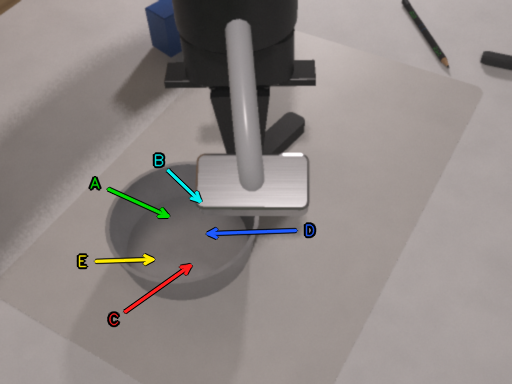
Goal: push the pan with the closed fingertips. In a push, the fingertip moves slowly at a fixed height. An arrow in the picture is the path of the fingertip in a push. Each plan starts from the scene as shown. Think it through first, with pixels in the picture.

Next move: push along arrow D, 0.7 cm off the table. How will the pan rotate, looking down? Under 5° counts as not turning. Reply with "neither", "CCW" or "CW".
Center of mass: (192, 229)
Path: (295, 230) to (208, 233)
The line of the push goes through the center of mass.
That leaves almost no lever to turn it.
Answer: neither

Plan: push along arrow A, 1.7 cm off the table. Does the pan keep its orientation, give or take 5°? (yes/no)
Center of mass: (192, 229)
Path: (108, 189) to (167, 216)
The line of the push goes through the center of mass.
That leaves almost no lever to turn it.
Answer: yes
